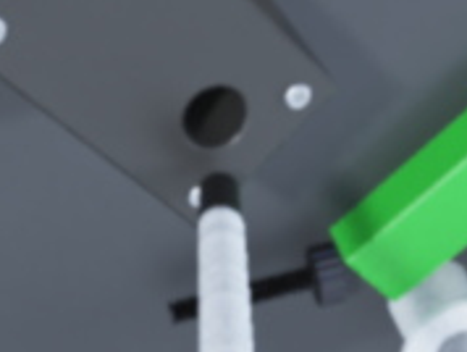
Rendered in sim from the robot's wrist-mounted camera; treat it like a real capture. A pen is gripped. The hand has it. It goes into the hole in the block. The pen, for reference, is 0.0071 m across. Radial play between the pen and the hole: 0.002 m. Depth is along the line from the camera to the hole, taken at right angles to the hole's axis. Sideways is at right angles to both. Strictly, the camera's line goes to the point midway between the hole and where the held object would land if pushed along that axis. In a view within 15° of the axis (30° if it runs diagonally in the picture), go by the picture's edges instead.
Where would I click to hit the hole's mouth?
[215, 118]

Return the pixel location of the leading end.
[218, 188]

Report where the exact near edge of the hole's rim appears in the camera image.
[200, 93]

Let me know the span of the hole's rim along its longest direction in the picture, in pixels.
69

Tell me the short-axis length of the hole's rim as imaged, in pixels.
58

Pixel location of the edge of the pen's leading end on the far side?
[225, 200]

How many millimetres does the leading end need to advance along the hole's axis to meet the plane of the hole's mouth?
4 mm

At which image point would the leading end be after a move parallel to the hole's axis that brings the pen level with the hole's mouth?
[212, 176]

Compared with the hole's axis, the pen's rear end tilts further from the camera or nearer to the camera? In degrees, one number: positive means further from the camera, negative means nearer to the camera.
-12

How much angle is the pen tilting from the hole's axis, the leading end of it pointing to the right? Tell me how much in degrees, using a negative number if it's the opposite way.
11

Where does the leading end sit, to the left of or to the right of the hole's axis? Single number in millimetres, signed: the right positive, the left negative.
-5

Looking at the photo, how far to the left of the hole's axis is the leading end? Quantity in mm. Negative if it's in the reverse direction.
5

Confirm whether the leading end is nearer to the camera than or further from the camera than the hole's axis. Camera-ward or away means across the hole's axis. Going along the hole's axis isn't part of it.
further

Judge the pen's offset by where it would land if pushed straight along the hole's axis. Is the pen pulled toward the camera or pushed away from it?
pushed

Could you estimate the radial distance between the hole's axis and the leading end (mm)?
11
